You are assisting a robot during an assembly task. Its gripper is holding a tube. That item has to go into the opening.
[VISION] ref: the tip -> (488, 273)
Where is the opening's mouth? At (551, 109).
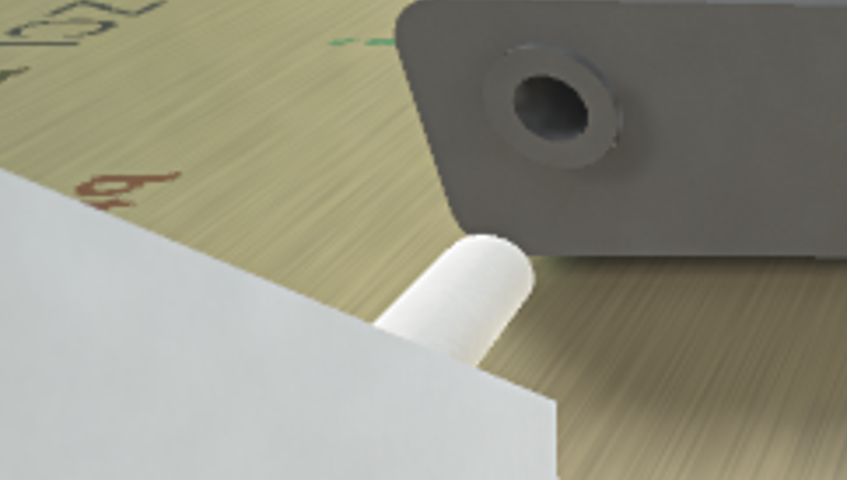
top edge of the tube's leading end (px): (476, 235)

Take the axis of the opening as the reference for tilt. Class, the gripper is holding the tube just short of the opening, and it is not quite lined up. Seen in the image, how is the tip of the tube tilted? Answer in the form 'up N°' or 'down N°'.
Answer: down 9°
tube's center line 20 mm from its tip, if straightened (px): (397, 360)
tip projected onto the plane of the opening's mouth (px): (657, 112)
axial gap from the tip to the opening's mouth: 53 mm

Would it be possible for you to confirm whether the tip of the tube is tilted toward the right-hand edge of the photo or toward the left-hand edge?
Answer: It is tilted toward the left-hand edge.

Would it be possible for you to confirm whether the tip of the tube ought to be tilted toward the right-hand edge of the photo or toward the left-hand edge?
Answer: It ought to be tilted toward the right-hand edge.

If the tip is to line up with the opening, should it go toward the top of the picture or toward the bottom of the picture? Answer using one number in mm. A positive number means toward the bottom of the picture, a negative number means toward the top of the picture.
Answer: -1

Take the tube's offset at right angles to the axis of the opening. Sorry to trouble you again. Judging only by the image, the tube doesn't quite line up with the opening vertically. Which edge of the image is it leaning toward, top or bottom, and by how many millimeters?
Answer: Bottom, 1 mm
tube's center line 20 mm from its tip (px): (443, 326)
